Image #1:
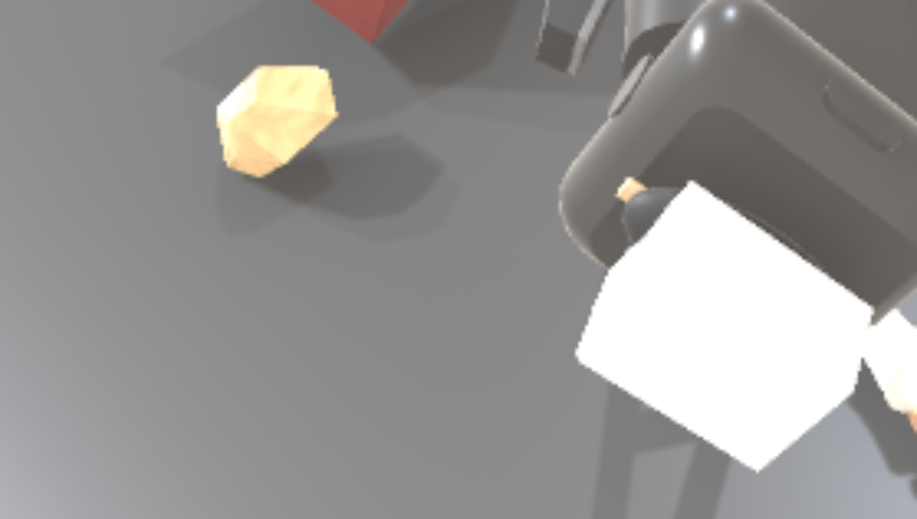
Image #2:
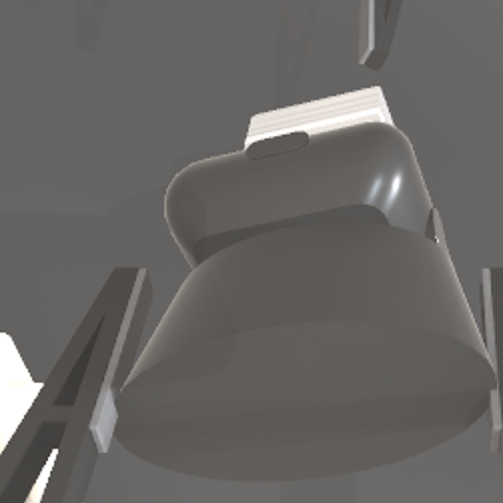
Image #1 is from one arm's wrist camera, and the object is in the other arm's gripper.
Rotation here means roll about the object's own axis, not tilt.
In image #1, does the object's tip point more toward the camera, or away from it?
toward
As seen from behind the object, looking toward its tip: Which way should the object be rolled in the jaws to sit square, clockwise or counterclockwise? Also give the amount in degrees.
clockwise, 15 deg
